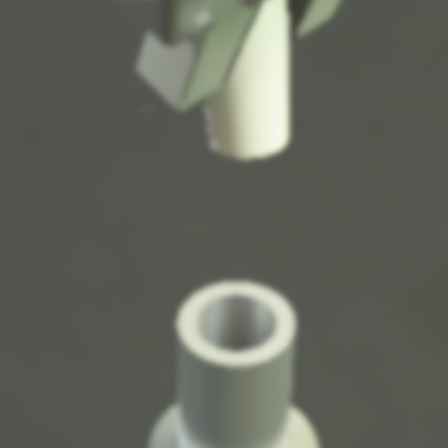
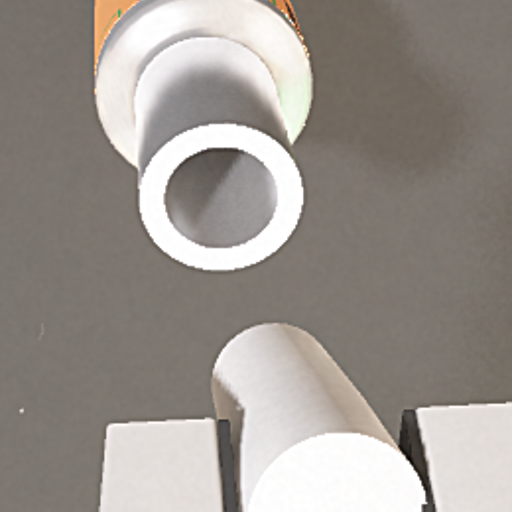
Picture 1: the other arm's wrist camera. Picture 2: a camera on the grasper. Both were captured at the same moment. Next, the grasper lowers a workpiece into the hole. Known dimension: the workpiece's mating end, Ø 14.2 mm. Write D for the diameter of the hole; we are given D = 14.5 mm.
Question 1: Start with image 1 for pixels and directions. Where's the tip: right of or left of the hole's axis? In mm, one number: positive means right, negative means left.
1.3

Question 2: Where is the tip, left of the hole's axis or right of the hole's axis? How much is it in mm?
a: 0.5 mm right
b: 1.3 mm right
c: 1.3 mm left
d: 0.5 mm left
b

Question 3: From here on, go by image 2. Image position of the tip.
[272, 382]

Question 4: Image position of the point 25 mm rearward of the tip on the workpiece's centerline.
[329, 502]

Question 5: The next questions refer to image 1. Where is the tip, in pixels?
[248, 139]

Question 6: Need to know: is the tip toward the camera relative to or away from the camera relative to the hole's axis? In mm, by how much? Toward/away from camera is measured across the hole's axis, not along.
away, 1.7 mm

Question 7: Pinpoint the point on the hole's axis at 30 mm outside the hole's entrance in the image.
[239, 191]

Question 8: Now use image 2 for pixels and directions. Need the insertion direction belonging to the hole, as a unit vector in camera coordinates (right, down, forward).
[0.00, -0.32, 0.95]

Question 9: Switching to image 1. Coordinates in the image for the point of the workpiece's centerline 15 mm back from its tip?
[242, 56]

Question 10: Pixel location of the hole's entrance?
[236, 322]

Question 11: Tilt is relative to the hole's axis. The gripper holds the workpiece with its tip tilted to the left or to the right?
The tip is tilted to the right.

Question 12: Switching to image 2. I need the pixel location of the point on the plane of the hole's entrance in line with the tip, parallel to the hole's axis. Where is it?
[238, 196]

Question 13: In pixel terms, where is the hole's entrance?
[221, 198]

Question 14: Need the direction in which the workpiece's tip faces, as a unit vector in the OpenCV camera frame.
[-0.08, -0.12, 0.99]

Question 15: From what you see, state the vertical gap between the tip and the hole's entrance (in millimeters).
39.5 mm

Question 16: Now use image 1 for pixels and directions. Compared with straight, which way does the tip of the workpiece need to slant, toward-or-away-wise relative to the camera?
Away from the camera

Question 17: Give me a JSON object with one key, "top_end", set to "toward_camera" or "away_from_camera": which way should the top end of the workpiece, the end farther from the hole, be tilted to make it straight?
{"top_end": "toward_camera"}

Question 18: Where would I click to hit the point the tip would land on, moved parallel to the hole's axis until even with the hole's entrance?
[244, 315]

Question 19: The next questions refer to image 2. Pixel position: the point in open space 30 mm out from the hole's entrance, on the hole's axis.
[242, 332]
